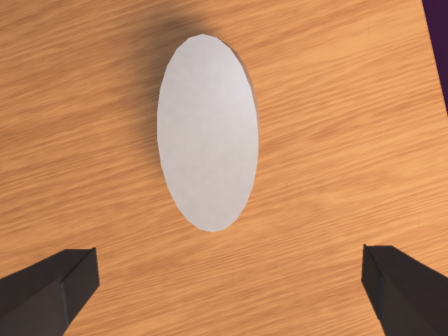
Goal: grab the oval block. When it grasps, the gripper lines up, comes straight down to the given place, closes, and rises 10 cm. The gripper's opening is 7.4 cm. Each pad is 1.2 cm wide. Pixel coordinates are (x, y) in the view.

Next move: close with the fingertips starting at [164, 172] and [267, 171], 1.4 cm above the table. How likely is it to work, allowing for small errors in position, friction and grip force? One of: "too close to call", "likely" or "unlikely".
likely
